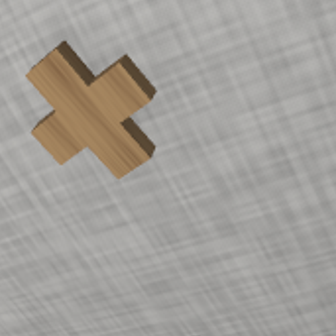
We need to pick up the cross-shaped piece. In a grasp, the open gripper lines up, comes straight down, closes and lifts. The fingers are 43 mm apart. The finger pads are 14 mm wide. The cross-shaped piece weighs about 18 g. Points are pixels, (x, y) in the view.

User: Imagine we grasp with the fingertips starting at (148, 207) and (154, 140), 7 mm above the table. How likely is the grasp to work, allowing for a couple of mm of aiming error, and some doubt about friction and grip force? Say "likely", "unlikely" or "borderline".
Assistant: unlikely
